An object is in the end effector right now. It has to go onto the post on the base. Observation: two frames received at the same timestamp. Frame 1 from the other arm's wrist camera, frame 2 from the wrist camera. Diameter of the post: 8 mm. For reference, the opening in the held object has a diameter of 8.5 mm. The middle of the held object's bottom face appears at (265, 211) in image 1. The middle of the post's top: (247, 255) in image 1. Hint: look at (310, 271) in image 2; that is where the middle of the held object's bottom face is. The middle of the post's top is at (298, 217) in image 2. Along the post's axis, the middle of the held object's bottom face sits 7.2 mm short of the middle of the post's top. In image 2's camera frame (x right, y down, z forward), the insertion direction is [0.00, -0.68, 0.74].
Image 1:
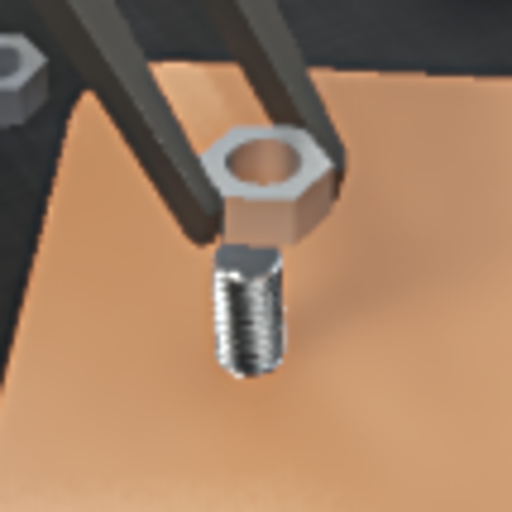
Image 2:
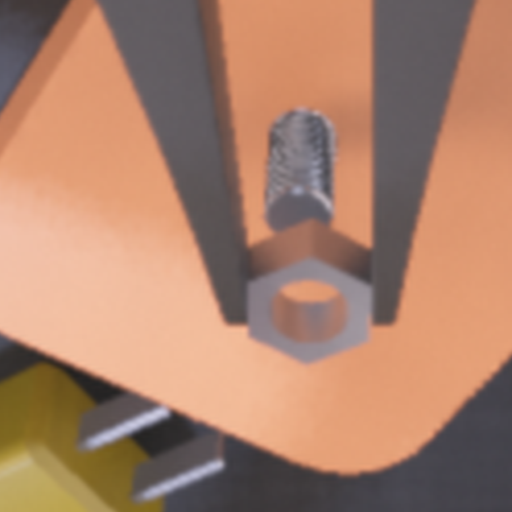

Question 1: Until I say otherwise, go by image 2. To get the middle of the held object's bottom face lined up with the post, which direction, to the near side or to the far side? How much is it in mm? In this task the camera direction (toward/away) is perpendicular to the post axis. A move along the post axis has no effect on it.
near side, 1.7 mm
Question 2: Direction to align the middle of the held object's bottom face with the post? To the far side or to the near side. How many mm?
near side, 1.7 mm
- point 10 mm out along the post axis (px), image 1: (245, 186)
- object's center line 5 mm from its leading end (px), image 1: (264, 174)
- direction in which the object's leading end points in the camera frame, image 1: [0.08, 0.85, 0.51]
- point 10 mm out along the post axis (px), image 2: (295, 276)
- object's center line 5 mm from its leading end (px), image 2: (309, 301)
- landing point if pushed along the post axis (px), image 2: (312, 229)
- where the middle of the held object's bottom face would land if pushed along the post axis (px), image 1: (266, 260)
